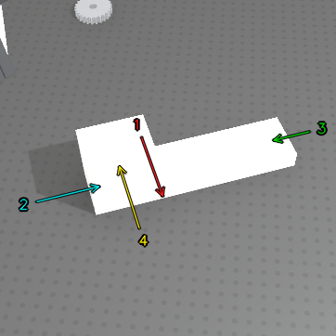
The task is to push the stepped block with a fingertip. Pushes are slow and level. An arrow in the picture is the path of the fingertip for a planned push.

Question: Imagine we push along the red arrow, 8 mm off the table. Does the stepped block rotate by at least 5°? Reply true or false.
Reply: true
